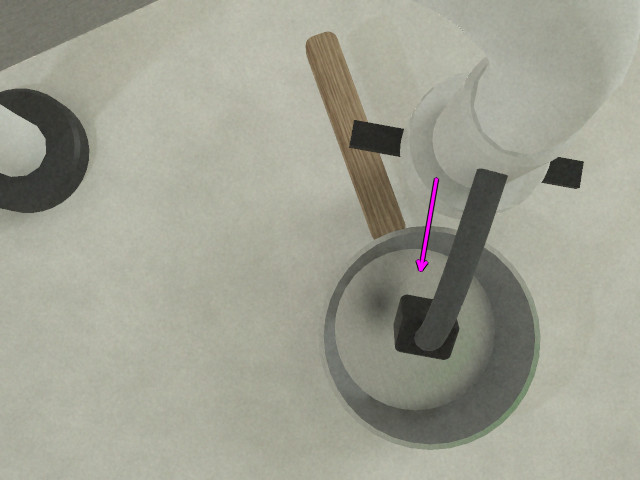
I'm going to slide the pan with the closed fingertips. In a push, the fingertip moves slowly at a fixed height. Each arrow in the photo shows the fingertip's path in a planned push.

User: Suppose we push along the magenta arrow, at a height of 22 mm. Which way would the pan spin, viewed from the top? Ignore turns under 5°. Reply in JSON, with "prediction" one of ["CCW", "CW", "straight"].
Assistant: {"prediction": "straight"}
